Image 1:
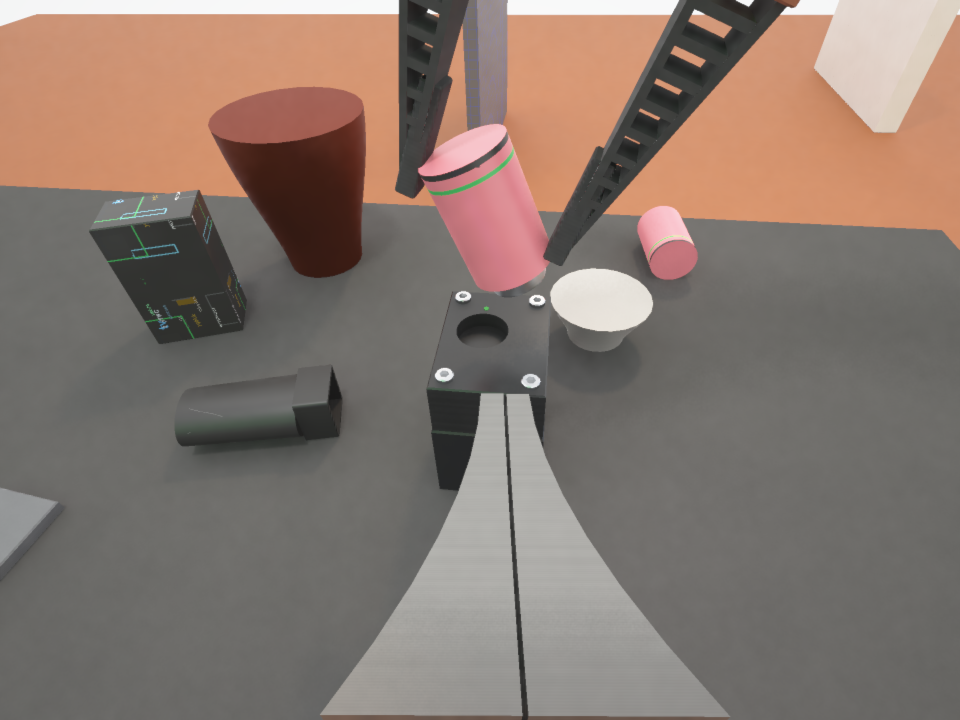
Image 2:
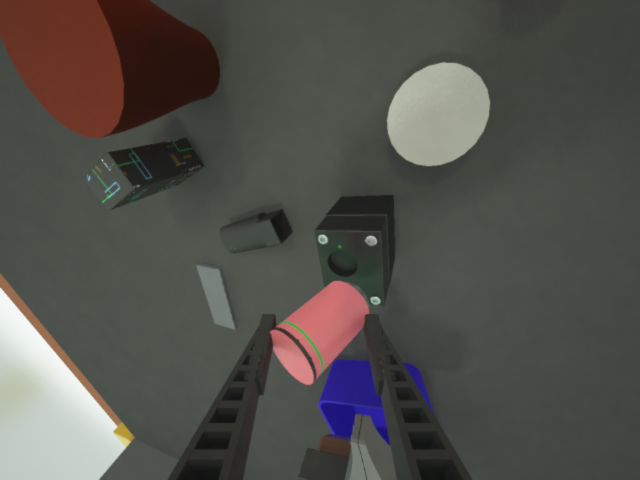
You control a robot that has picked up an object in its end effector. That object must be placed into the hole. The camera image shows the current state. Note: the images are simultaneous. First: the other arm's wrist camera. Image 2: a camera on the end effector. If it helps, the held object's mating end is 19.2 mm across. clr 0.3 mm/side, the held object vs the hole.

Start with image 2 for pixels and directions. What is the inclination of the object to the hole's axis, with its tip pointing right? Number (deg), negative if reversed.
+20.2

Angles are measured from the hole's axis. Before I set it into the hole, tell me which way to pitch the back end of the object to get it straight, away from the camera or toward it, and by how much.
Toward the camera by 8.6°
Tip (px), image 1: (519, 279)
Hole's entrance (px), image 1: (482, 330)
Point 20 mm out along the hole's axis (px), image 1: (480, 287)
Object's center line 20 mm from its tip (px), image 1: (497, 229)
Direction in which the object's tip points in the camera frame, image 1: [0.40, 0.69, 0.60]
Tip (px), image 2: (354, 297)
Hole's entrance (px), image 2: (342, 263)
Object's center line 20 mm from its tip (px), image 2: (330, 319)
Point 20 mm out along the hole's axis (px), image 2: (332, 282)
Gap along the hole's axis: 27 mm
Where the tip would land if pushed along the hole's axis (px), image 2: (364, 269)
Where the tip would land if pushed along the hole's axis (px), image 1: (518, 338)
